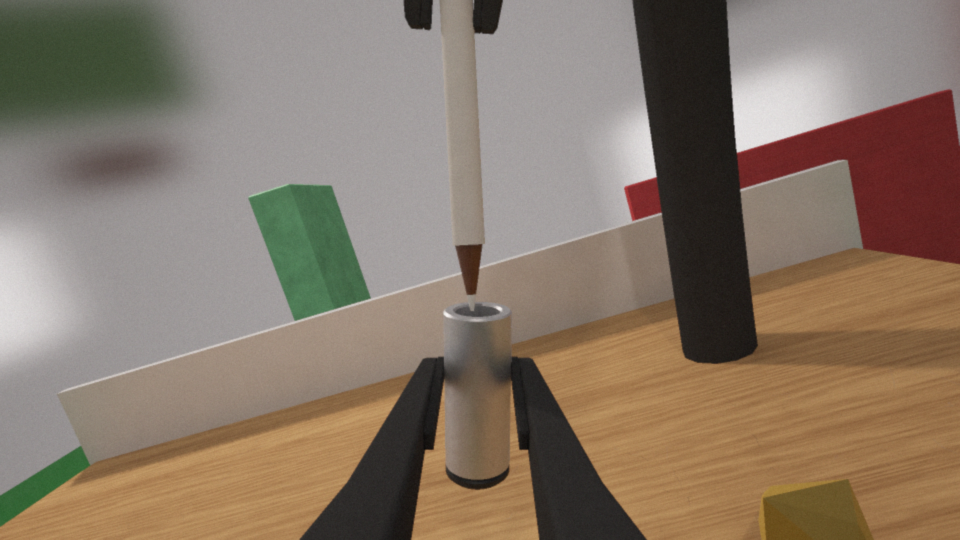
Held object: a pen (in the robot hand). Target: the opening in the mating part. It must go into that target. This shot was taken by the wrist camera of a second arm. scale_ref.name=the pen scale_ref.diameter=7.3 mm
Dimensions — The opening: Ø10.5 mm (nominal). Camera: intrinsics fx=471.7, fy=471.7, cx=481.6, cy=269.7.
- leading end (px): [472, 310]
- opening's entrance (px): [477, 309]
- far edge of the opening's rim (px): [477, 304]
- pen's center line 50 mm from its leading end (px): [460, 85]
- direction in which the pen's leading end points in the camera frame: [0.05, 1.00, 0.04]
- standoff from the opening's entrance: 0.4 mm
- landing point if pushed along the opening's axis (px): [472, 312]

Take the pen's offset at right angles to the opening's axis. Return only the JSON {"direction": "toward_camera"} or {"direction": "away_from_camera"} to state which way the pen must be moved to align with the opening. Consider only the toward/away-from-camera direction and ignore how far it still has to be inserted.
{"direction": "away_from_camera"}

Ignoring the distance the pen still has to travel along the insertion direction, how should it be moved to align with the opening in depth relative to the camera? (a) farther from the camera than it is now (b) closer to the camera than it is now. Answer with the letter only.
a

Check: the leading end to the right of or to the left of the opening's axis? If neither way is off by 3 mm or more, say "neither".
neither

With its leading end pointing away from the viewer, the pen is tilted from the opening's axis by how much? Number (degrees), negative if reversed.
-8

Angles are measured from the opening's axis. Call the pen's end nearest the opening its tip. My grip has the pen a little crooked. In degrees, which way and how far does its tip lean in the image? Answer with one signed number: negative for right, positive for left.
-3°

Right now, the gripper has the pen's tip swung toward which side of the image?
Right
